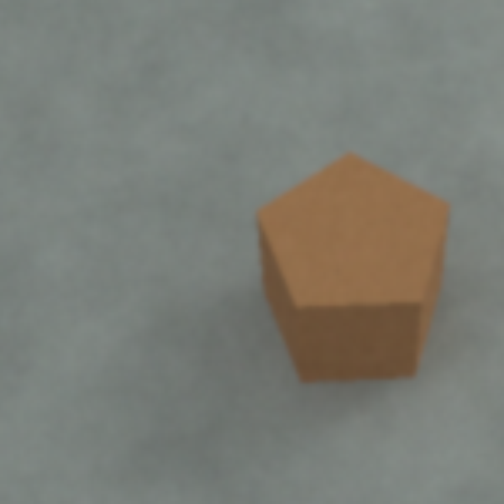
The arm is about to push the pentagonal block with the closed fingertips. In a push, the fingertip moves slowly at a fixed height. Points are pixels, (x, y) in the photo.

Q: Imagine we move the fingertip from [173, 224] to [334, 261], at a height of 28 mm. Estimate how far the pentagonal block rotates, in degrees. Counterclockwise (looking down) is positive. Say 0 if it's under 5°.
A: 0
